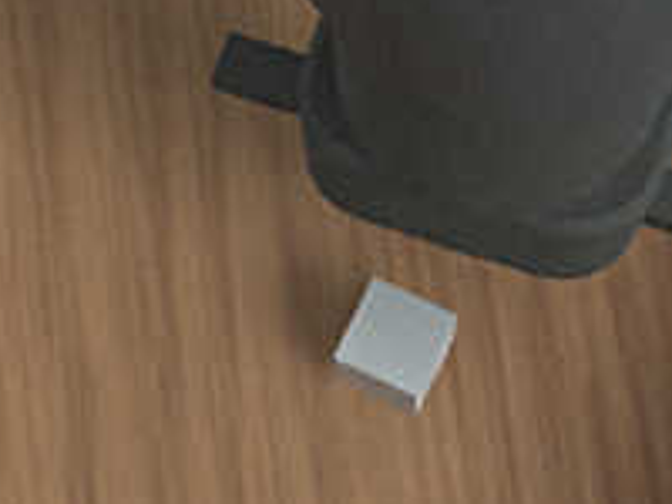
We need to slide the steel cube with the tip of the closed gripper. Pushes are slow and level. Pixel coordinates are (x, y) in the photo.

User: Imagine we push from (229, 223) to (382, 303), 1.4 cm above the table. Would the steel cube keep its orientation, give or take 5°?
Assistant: No.
